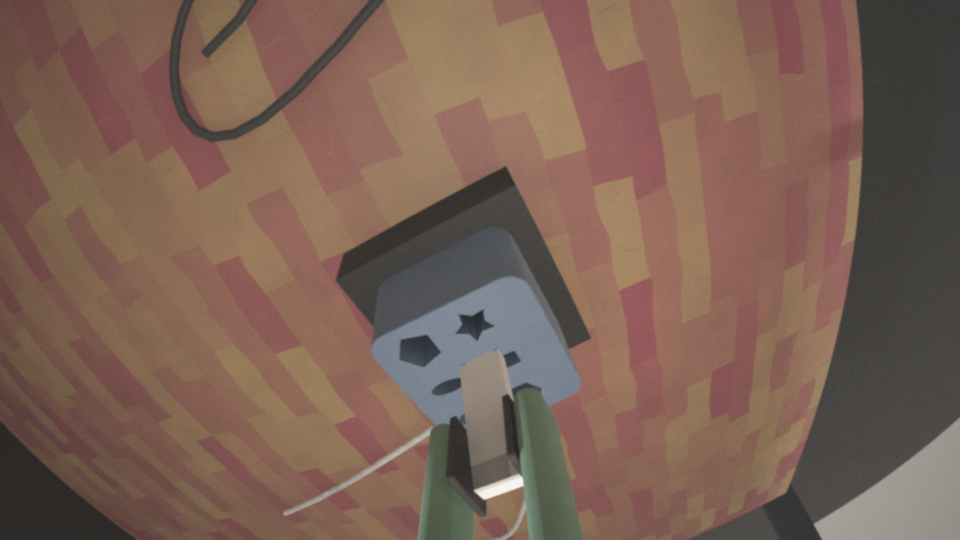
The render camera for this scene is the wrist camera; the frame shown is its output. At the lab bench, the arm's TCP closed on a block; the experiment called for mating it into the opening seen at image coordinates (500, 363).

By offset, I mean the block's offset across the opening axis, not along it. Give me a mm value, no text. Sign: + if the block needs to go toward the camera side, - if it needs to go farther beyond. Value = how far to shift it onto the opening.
-29.3

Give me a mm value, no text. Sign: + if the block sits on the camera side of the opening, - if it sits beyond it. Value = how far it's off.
29.3

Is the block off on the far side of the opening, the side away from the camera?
No

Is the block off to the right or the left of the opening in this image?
The left
